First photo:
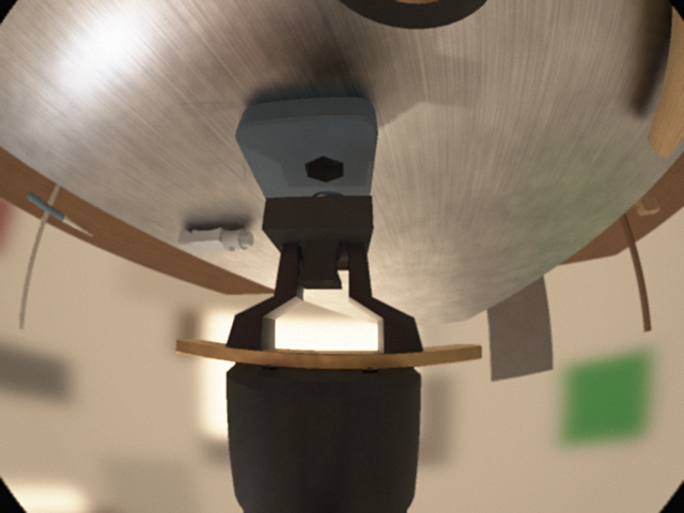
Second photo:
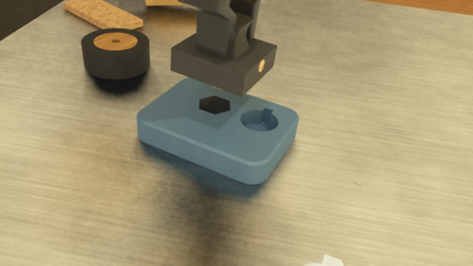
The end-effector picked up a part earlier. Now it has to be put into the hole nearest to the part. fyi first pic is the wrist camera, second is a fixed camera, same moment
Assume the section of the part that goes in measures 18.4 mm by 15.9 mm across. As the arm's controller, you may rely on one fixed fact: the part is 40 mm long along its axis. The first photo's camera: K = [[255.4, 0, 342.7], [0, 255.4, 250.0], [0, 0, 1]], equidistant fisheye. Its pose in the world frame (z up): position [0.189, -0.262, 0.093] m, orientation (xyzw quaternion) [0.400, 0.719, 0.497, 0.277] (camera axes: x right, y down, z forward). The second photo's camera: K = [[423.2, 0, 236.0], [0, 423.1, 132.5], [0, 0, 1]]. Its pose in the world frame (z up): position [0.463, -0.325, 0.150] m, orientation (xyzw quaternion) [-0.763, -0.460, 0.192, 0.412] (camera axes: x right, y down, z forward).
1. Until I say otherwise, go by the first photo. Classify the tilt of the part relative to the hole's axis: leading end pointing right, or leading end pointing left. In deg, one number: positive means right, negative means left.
-0.1
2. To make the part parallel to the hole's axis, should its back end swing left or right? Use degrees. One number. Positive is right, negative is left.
-0.1
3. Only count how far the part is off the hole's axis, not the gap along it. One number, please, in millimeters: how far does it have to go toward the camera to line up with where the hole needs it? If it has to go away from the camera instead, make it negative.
+4.0 mm
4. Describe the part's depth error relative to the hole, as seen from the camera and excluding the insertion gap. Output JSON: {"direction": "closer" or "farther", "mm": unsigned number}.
{"direction": "farther", "mm": 4.0}
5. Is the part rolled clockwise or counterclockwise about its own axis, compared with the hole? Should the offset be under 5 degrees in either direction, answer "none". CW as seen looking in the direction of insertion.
none
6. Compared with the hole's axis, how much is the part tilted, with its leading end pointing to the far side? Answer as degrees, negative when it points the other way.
-2.1
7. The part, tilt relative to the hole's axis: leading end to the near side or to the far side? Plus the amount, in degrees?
Near side, 2.1 degrees
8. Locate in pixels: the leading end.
(323, 201)
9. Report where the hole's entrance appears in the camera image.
(324, 170)
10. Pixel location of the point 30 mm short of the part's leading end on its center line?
(321, 262)
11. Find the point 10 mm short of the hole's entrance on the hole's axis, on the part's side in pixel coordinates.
(323, 186)
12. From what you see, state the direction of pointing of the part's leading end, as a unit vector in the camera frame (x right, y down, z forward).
[0.00, -0.95, 0.32]
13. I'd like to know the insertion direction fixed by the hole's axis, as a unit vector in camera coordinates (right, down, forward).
[0.00, -0.94, 0.35]
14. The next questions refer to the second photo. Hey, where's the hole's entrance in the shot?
(214, 104)
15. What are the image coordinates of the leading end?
(222, 83)
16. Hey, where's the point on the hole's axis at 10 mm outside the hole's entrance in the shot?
(215, 90)
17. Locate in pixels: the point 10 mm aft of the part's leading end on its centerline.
(223, 68)
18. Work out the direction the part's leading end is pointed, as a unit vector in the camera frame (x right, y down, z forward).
[-0.12, 0.79, 0.60]
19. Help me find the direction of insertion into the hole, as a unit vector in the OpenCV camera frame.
[-0.09, 0.81, 0.59]
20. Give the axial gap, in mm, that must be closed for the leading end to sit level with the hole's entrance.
15.7 mm
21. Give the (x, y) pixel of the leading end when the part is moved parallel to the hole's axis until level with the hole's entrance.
(220, 106)
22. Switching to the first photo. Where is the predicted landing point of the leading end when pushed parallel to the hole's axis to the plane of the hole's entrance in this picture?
(324, 175)
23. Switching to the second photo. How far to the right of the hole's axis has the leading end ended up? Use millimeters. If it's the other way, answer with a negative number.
3.4
